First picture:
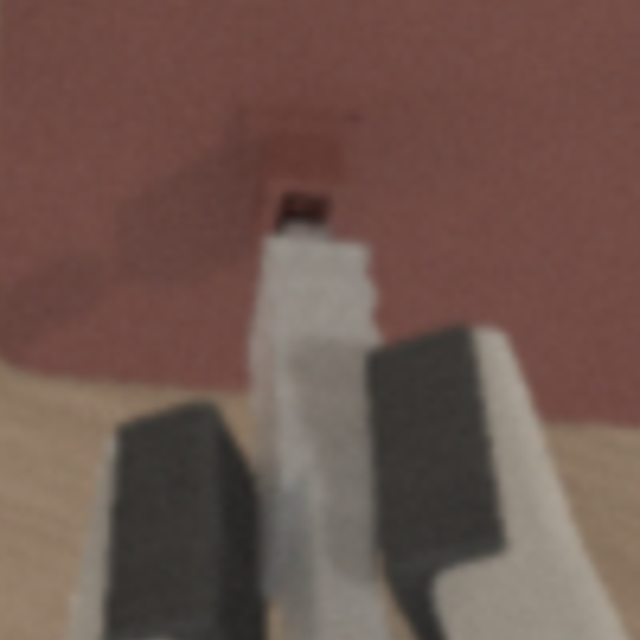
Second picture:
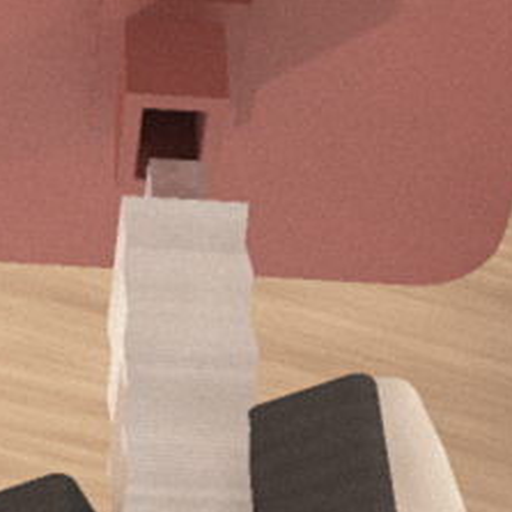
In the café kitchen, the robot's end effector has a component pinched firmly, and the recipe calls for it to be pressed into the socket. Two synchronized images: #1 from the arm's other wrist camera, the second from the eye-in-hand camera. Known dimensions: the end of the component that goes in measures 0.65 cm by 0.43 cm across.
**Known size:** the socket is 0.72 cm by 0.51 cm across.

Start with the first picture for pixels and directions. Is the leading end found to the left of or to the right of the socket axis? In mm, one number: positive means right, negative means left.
-0.1

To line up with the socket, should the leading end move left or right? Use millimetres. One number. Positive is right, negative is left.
0.1

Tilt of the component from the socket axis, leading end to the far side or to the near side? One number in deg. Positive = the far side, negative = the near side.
0

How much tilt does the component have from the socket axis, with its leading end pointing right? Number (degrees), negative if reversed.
0

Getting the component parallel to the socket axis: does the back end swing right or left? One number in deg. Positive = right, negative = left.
0

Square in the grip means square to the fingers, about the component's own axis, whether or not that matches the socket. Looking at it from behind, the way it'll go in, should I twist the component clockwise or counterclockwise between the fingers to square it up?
counterclockwise

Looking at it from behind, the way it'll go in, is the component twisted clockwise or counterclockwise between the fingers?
clockwise
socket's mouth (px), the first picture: (301, 225)
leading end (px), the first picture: (302, 252)
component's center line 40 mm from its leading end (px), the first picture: (325, 536)
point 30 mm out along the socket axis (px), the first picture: (317, 416)
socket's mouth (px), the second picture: (170, 146)
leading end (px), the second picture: (173, 190)
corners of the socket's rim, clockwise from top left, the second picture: (143, 108), (208, 112), (197, 182), (134, 178)
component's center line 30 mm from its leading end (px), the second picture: (182, 491)
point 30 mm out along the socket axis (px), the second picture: (178, 433)
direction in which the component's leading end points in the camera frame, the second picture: [0.02, -0.74, 0.68]
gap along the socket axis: 5.0 mm
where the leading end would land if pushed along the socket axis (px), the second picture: (172, 147)
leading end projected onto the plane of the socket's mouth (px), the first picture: (300, 224)
